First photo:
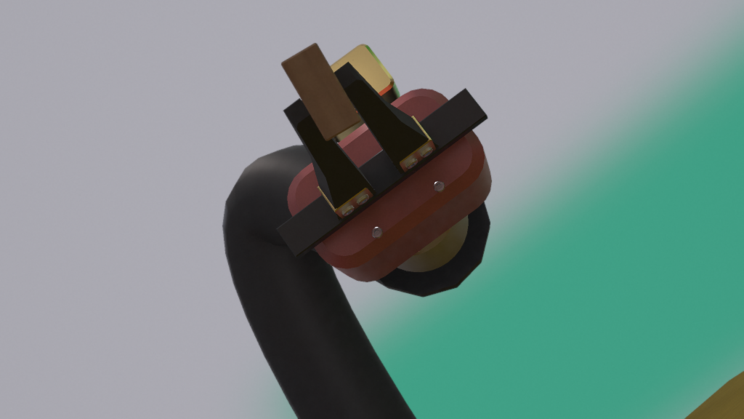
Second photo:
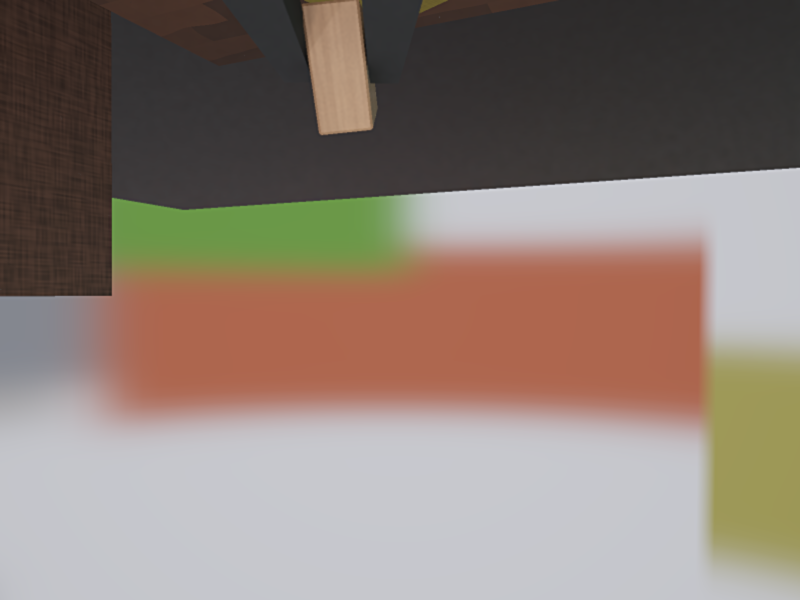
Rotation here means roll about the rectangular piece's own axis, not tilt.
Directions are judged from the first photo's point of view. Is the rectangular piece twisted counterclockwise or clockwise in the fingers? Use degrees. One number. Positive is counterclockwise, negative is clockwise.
-6

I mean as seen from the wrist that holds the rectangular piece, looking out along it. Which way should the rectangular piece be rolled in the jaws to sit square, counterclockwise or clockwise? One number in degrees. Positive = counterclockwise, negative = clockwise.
-6
